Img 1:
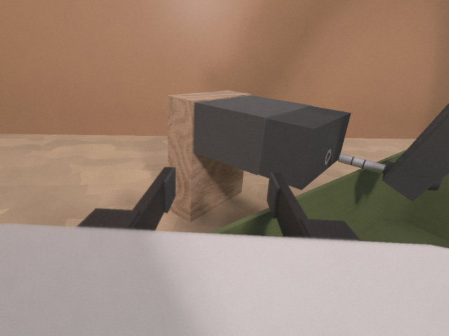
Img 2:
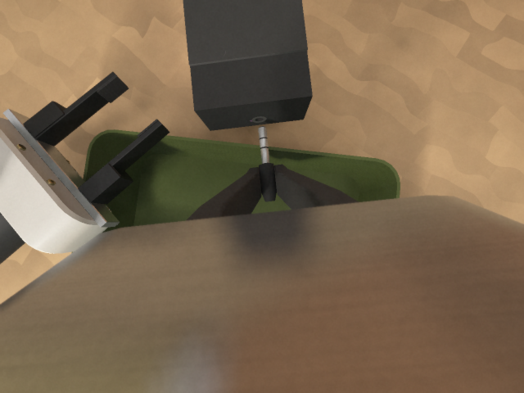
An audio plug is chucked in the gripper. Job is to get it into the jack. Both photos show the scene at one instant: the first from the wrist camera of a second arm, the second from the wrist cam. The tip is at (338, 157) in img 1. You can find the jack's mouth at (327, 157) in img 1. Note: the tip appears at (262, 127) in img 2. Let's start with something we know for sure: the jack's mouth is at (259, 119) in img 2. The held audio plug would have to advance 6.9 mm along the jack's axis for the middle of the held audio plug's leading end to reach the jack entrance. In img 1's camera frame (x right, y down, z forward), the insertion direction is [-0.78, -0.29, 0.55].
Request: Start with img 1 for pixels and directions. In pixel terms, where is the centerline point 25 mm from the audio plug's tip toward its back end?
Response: (377, 167)
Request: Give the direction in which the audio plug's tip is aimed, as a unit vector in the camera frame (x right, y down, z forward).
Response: [-0.78, -0.29, 0.55]
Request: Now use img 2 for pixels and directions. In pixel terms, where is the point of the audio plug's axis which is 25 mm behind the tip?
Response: (265, 158)
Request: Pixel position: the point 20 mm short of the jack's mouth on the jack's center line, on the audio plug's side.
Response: (261, 144)
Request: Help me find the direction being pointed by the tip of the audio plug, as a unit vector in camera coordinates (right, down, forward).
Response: [-0.11, -0.99, 0.05]
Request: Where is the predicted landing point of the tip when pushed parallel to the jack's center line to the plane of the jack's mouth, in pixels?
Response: (261, 118)
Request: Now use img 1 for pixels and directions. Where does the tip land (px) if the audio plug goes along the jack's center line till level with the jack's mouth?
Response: (329, 154)
